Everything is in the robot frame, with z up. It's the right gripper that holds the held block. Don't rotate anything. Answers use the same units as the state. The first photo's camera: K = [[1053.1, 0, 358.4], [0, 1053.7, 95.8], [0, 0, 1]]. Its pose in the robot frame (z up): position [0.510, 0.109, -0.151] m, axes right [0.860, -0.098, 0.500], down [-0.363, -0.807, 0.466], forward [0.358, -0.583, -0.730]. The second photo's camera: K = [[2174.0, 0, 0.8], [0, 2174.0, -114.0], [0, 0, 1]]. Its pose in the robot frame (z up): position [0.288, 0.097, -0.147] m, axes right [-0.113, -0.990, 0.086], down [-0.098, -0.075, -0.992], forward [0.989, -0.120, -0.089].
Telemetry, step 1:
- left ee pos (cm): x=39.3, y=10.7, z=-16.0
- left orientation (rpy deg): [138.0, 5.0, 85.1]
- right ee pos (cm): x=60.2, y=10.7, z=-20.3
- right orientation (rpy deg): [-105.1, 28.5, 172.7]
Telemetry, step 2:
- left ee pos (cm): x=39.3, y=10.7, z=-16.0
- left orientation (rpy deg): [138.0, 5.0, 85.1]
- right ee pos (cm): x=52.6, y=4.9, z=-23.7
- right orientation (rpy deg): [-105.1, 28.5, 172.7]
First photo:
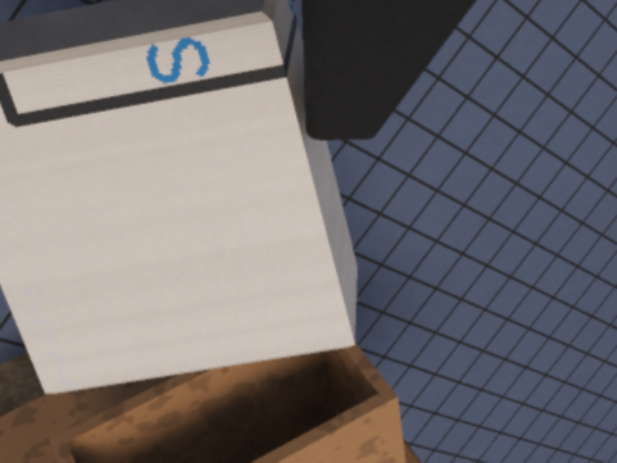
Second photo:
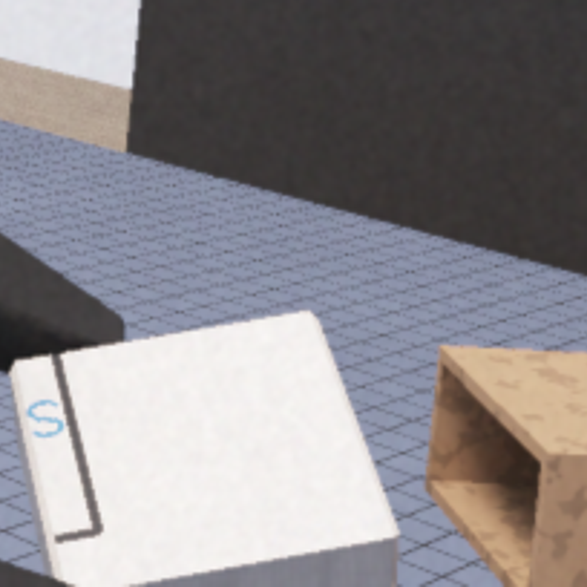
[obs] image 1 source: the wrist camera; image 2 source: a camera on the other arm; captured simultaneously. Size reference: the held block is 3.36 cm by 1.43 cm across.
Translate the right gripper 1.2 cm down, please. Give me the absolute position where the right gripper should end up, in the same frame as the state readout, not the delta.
x=52.6, y=4.9, z=-24.9
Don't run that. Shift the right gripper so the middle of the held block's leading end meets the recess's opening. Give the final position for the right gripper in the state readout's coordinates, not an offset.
x=52.5, y=3.4, z=-23.8
